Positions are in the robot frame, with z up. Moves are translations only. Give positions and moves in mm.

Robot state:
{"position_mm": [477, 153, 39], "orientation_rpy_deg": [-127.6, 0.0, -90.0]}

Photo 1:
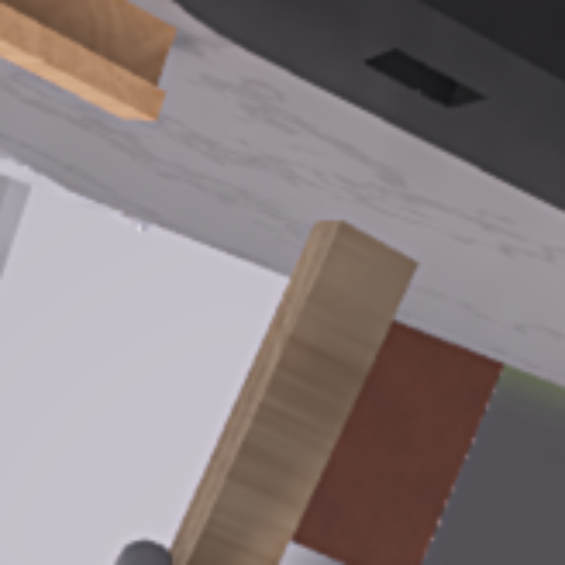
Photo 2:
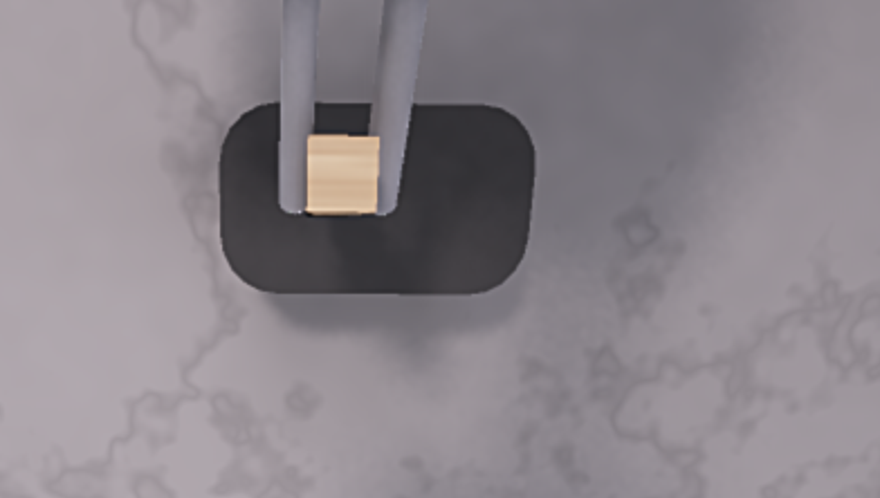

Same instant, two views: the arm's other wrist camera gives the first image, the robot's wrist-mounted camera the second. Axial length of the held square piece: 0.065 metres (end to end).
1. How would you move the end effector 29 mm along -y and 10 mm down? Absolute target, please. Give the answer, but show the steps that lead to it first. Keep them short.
Now at [477, 153, 39]
Move by [0, -29, -10]
x: 477 + 0 = 477
y: 153 - 29 = 124
z: 39 - 10 = 29
=> [477, 124, 29]
